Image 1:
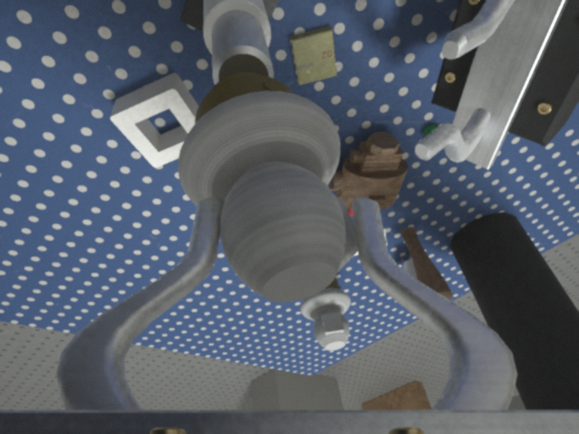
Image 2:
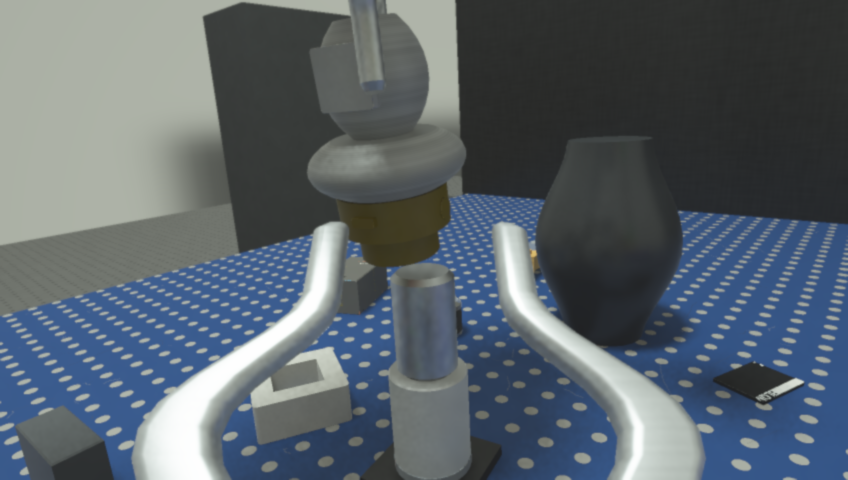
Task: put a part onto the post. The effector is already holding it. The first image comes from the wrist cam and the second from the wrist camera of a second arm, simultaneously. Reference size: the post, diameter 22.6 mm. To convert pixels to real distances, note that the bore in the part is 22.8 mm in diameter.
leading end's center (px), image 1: (243, 105)
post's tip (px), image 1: (243, 78)
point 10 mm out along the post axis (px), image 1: (245, 92)
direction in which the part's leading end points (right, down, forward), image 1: [-0.26, -0.76, 0.60]
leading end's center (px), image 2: (401, 251)
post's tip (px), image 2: (421, 271)
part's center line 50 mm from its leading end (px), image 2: (378, 104)
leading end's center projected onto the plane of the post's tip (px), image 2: (402, 270)
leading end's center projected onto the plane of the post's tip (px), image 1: (242, 95)

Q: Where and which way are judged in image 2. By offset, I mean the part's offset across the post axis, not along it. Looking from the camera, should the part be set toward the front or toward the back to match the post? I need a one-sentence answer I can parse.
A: It should be set toward the front.

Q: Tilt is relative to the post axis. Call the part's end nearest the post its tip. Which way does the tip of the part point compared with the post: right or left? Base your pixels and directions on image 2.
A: Right

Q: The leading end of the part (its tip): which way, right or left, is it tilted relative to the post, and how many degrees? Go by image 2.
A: Right, 5°

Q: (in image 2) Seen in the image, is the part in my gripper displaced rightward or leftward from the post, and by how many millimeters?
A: Leftward, 6.7 mm

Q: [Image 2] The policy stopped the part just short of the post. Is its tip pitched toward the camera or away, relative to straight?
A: Its tip is pitched away from the camera.

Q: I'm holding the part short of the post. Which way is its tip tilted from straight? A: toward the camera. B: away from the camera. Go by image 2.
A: B

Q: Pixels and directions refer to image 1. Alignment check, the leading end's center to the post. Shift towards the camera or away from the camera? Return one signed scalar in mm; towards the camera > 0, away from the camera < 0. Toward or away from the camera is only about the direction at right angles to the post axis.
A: 6.7

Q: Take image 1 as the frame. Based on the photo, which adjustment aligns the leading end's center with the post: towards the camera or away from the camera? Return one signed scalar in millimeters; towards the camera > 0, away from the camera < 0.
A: 6.7
